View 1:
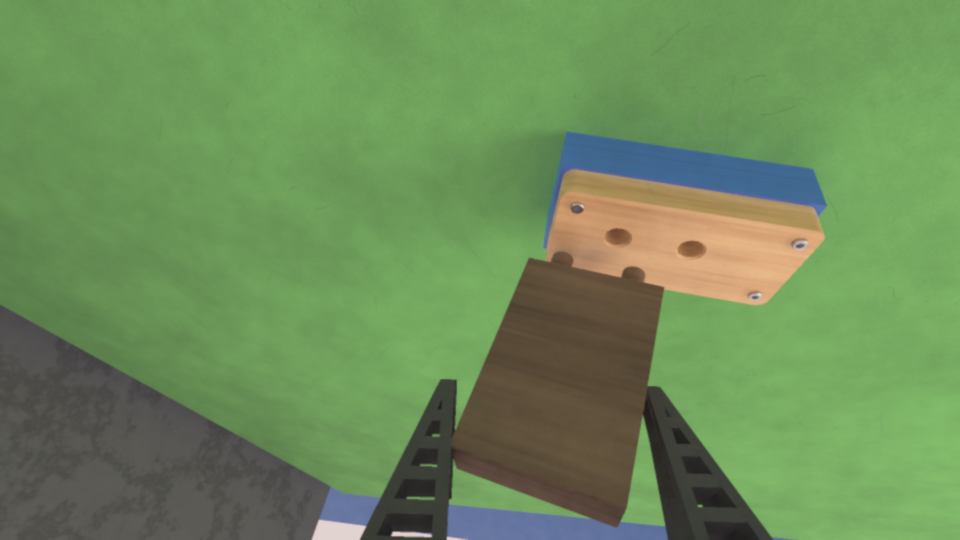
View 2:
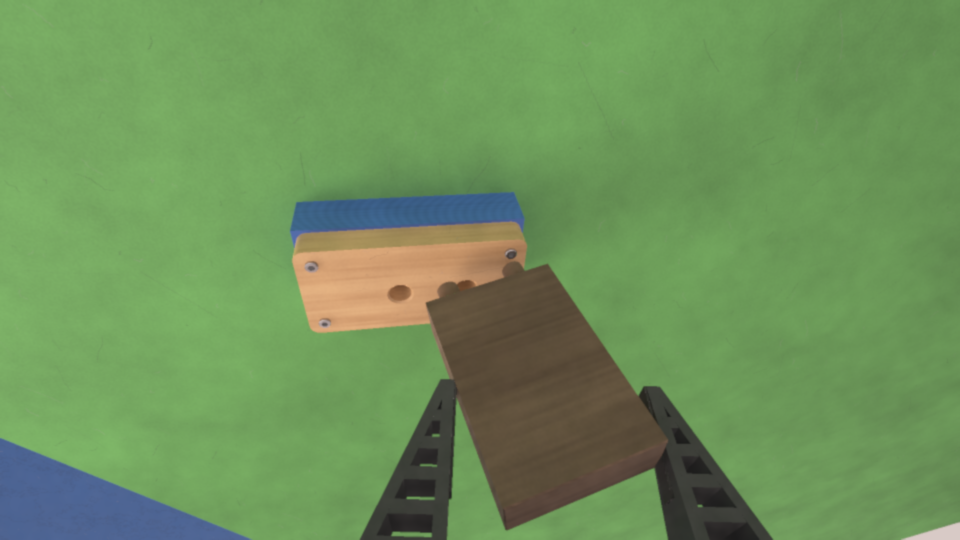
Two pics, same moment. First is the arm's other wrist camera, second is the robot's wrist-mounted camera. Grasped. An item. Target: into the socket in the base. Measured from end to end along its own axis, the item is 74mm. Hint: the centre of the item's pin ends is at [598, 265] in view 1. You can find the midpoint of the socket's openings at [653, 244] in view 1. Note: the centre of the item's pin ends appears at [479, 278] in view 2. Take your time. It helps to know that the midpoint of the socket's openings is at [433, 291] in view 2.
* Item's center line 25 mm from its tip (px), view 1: [580, 324]
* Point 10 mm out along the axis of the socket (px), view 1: [654, 268]
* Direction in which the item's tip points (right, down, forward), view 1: [0.36, -0.71, 0.61]
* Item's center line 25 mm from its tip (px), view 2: [507, 332]
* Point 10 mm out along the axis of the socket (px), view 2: [436, 312]
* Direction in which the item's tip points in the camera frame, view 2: [-0.34, -0.65, 0.68]
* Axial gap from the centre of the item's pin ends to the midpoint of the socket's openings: 4.6 mm
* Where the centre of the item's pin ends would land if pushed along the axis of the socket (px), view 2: [477, 269]
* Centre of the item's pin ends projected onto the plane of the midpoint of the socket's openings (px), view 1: [598, 254]
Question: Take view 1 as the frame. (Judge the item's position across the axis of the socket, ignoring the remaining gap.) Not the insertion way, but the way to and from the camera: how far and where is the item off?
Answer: 4.6 mm too far from the camera
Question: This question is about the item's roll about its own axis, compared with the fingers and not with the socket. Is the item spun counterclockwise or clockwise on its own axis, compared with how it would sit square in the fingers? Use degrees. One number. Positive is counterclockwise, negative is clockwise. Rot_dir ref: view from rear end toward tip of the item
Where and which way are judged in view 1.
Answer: 8
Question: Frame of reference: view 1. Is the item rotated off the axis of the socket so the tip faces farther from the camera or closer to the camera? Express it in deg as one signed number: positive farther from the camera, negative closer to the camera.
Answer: 4
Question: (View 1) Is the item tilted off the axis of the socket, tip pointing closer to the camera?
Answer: No
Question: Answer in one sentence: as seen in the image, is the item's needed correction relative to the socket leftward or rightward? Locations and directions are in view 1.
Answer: Its needed correction is rightward.
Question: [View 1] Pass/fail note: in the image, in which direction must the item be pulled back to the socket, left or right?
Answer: Right
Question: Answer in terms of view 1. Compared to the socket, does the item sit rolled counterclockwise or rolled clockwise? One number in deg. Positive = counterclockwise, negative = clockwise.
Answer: 8
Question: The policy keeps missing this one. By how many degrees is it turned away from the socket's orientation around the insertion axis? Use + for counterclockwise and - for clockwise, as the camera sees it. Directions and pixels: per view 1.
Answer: 8°
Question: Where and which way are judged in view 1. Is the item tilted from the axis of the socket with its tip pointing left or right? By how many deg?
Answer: 10° right
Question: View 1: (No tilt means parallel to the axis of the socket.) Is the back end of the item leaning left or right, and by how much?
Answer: Left, 10°
